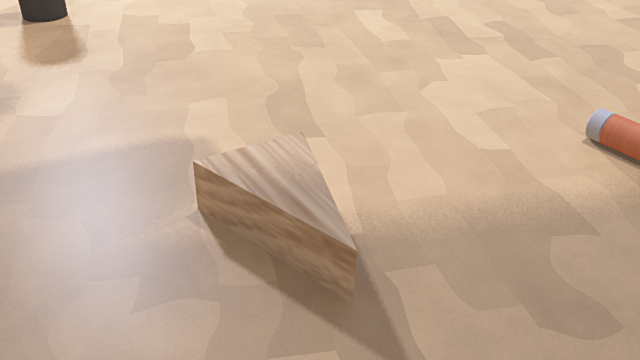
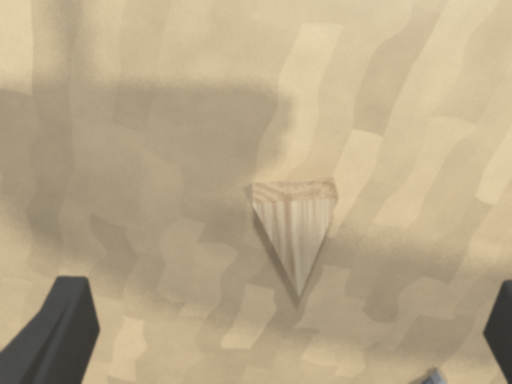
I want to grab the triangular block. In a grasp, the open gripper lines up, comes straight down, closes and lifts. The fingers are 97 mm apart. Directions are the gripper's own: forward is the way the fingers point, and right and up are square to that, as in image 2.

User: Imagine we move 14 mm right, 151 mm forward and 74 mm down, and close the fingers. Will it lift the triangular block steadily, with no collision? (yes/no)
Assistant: yes

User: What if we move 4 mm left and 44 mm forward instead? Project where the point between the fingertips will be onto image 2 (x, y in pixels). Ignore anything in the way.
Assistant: [271, 204]
